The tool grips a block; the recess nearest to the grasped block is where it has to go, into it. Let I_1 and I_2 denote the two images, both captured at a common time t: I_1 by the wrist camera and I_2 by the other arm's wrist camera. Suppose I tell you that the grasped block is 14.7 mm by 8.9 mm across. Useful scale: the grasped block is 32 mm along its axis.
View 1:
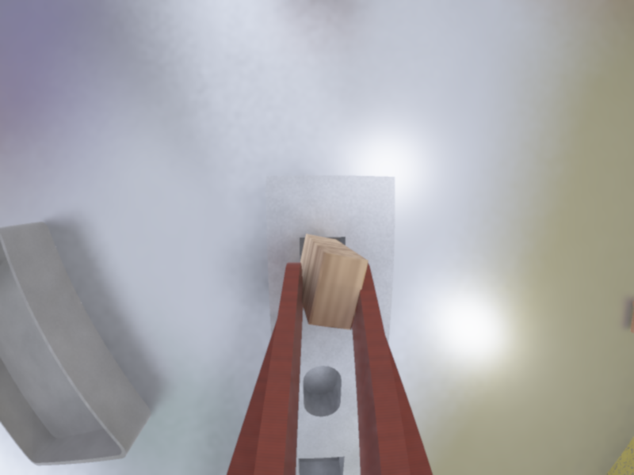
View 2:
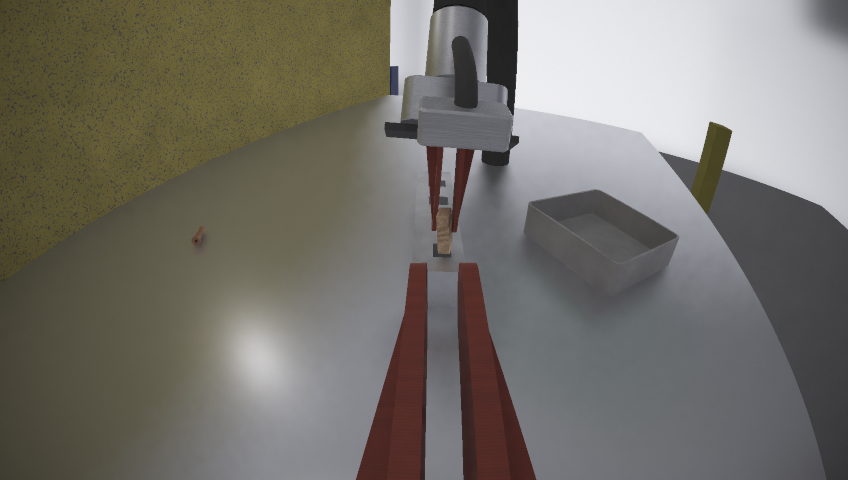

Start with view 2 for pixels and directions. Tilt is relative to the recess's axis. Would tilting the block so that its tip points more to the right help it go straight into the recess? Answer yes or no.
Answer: no
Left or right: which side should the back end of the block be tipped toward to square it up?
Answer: Right
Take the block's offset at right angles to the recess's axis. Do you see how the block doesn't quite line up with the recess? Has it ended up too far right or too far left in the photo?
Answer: It's ended up too far right.
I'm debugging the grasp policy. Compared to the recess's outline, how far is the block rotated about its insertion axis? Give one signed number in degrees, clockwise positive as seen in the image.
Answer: 12°
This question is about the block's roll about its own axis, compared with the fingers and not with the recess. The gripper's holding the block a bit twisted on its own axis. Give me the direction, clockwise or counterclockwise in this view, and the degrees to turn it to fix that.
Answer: Counterclockwise, 12°
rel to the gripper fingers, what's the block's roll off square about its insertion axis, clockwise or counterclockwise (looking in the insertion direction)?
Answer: clockwise
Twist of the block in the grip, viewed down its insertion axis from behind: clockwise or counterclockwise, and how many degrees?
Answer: Clockwise 12°
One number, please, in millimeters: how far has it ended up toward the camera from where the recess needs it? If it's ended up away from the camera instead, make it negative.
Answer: +3.1 mm
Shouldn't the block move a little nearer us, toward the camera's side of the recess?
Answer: No
